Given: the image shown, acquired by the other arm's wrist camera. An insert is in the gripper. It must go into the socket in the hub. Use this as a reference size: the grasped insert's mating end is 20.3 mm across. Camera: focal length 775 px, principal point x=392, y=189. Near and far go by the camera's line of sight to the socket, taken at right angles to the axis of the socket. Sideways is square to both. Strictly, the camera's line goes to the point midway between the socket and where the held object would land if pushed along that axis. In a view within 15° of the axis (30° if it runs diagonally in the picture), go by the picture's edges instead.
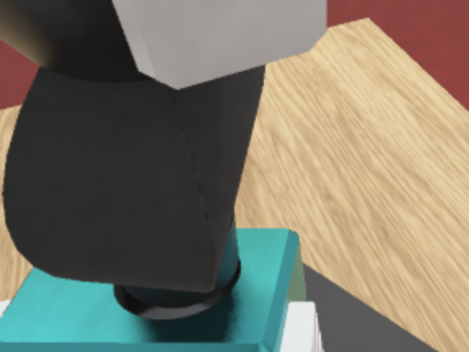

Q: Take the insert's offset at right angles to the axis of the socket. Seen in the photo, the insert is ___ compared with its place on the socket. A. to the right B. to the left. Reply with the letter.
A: A

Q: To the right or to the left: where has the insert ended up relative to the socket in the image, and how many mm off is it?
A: To the right, 0.7 mm

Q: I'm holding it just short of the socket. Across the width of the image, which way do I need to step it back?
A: To the left.

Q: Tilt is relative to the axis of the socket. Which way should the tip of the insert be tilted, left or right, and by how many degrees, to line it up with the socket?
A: Right, 2 degrees

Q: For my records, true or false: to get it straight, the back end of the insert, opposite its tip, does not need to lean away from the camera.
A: False

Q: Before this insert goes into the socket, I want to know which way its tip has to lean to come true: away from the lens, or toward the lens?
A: Toward the lens
